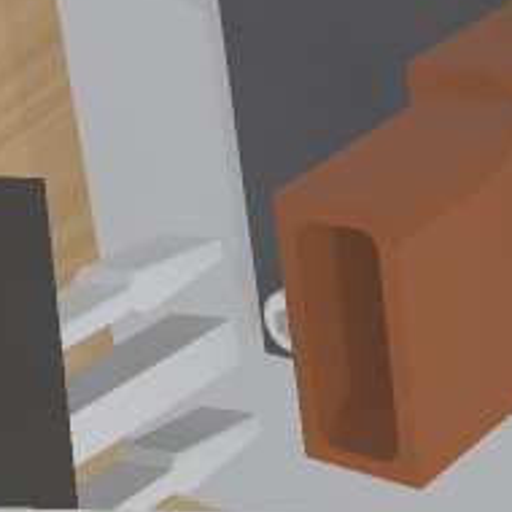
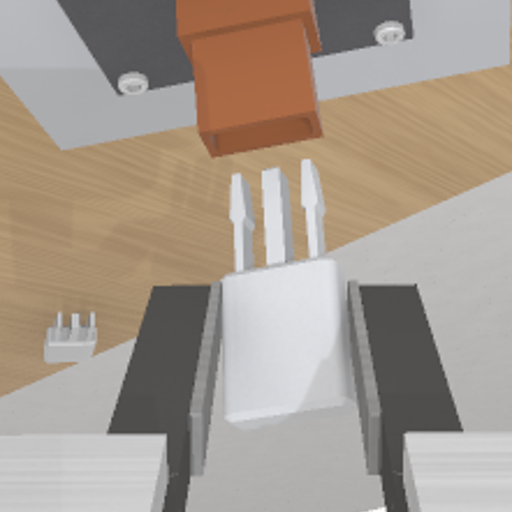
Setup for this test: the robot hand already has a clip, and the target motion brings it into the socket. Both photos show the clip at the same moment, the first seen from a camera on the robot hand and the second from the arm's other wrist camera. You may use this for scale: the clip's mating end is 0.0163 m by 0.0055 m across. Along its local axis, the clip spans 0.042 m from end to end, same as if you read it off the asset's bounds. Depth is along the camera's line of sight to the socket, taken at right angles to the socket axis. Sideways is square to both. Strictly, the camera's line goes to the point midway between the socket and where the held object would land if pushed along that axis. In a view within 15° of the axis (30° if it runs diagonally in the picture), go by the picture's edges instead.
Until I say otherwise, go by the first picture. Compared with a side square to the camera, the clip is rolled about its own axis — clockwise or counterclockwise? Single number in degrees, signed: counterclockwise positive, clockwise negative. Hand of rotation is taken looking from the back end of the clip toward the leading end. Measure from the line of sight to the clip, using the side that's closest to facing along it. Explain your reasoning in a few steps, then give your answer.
Across its leading end, its midline runs from (188, 235) to (231, 430)
Square to the camera, that would run from (154, 245) to (266, 425)
So it's rolled about 27° clockwise
So: -27
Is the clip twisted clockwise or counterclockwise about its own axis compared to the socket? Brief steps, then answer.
Across its leading end, its midline runs from (188, 235) to (231, 430)
Matched to the socket, that would run from (199, 237) to (220, 428)
So it's rolled about 8° counterclockwise
So: Counterclockwise
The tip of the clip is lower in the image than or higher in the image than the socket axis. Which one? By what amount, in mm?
5.8 mm higher
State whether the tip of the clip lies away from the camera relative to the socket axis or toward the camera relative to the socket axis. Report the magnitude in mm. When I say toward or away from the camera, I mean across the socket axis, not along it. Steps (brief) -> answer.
The first picture: leading end at (210, 334), socket at (346, 342)
The second picture: leading end at (274, 173), socket at (262, 135)
Let g be the gap along the axis, d the offset away from the first picture's camera, and s the offset downward in the first picture
s ≈ -5.8 mm
In the first picture it looks 7.1 mm out along the axis: 0.71 g + 0.7 d + 0.02 s = 7.1
In the second picture it looks 1.5 mm across the axis (right is positive): 0.73 d + 0.68 s = 1.5
Solving: g = 2.8 mm, d = 7.5 mm
So: 7.5 mm away
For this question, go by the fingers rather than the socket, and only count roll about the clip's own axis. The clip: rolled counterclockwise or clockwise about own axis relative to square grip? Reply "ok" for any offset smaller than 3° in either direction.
Counterclockwise
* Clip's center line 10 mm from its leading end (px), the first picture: (116, 391)
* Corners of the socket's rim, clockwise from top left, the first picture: (291, 216), (376, 232), (401, 467), (319, 444)
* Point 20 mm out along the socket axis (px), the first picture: (157, 481)
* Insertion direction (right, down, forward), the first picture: [0.70, -0.40, 0.60]
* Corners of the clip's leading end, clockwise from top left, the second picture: (231, 175), (309, 158), (318, 171), (241, 187)
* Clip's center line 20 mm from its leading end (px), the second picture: (282, 279)
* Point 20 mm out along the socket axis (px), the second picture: (274, 242)
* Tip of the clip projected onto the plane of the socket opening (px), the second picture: (273, 159)
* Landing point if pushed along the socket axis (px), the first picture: (235, 317)
